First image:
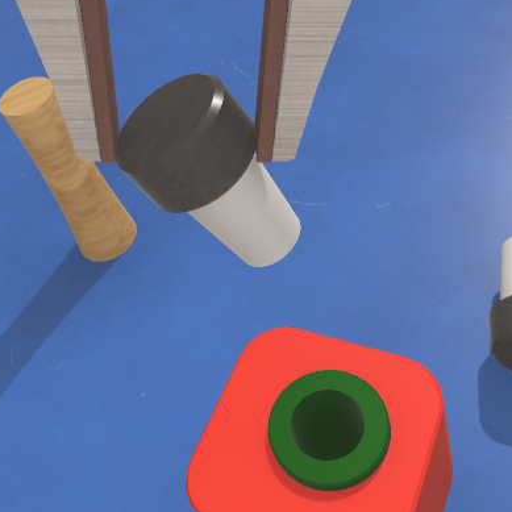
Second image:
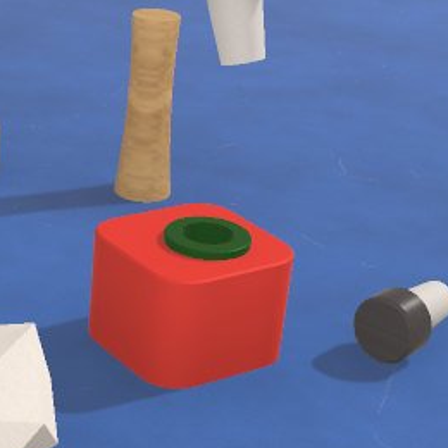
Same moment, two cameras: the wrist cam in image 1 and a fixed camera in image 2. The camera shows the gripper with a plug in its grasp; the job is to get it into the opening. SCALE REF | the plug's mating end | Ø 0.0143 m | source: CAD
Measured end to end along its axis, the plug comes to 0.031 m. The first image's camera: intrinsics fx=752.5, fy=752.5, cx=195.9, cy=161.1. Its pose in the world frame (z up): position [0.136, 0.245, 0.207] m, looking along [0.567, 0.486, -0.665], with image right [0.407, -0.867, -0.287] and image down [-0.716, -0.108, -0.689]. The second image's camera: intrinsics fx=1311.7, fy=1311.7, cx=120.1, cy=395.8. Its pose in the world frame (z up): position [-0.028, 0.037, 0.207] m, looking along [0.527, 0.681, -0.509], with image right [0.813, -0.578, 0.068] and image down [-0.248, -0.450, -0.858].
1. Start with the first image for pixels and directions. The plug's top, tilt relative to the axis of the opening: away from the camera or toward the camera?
away

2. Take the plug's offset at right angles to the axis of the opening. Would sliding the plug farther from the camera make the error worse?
Yes

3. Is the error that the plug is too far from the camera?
Yes

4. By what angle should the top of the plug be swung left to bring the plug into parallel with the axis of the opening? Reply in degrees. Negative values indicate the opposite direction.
-16
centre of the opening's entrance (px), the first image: (326, 423)
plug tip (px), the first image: (270, 238)
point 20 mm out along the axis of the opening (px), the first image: (308, 373)
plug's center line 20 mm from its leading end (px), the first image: (205, 164)
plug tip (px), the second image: (243, 61)
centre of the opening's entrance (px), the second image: (207, 233)
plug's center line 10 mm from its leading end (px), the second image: (238, 23)
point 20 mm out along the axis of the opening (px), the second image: (215, 164)
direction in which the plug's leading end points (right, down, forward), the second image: [0.17, 0.93, 0.32]
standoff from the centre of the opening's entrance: 45.4 mm
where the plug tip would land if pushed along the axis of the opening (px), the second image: (224, 219)
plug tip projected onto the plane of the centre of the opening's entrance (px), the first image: (317, 371)

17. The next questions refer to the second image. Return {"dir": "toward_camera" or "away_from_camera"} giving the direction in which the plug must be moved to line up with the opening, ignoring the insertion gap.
{"dir": "toward_camera"}

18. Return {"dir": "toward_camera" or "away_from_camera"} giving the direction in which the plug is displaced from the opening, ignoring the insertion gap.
{"dir": "away_from_camera"}

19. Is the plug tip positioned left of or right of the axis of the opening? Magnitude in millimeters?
4.2 mm right

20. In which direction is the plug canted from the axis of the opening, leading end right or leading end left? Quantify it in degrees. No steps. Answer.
15° right
